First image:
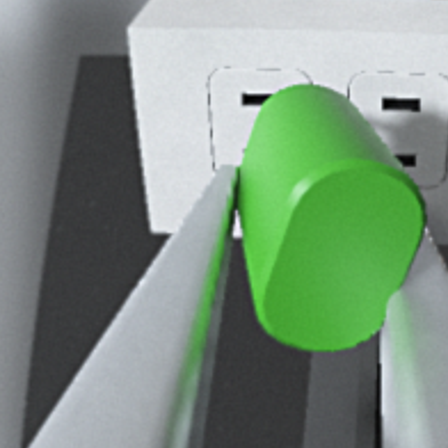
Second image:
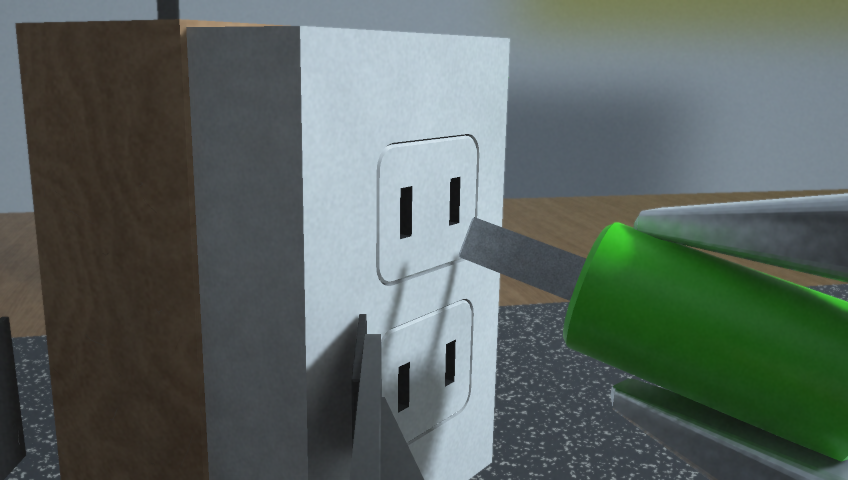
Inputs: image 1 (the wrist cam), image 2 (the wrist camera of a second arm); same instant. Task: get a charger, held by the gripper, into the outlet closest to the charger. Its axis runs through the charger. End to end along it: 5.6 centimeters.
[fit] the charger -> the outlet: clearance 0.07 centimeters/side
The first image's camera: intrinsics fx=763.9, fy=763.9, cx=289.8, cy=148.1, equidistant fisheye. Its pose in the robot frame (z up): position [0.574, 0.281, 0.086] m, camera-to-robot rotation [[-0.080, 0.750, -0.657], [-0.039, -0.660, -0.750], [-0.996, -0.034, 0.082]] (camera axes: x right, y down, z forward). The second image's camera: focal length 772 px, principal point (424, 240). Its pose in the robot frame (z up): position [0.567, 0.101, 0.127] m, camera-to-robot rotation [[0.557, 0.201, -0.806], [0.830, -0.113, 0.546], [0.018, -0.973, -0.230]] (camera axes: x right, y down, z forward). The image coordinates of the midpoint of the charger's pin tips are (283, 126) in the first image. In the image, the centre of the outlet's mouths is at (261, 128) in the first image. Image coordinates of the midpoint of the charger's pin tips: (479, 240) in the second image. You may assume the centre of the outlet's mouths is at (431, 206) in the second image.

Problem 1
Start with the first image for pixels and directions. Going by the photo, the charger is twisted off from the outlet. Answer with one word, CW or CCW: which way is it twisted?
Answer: CW
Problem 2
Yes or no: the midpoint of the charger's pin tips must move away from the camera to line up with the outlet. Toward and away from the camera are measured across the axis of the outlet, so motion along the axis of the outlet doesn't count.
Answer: Yes
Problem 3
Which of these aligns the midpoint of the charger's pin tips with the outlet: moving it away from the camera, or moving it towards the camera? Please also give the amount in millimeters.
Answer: 4.9 mm away
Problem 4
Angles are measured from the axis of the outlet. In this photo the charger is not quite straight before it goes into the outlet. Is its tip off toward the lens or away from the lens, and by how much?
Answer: Away from the lens, 12°
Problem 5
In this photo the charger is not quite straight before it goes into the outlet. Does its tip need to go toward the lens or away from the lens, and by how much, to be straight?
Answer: Toward the lens, 12°
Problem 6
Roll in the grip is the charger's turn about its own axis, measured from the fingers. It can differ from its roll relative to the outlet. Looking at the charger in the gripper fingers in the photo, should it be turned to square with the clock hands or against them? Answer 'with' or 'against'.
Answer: against
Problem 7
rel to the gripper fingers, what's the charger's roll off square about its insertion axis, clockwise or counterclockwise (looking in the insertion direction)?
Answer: clockwise
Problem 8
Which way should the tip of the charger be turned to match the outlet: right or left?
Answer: Right
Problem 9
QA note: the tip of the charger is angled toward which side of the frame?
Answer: Left
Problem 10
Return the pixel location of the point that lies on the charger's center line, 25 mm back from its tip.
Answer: (303, 174)
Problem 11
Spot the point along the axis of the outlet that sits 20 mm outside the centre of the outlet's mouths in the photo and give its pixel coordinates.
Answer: (247, 180)
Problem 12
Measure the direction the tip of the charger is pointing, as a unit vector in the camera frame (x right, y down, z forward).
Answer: [-0.14, -0.33, 0.93]
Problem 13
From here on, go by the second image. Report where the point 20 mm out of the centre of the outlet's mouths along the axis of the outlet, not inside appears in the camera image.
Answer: (546, 224)
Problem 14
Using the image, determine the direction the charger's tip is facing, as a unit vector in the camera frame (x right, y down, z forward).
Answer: [-0.86, -0.34, 0.38]
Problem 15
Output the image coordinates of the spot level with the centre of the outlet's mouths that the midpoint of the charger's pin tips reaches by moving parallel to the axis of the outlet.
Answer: (445, 234)
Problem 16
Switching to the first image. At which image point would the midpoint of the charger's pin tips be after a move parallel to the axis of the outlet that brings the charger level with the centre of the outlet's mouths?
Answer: (286, 111)
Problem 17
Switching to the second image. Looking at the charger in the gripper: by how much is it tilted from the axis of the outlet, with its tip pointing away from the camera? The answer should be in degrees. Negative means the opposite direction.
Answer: -13
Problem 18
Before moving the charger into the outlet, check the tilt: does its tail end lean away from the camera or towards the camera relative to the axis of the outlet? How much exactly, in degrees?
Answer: 13° away
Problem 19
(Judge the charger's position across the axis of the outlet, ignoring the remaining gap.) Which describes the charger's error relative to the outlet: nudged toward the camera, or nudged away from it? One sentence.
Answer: It's nudged away from the camera.
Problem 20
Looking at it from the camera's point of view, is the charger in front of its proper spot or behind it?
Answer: behind
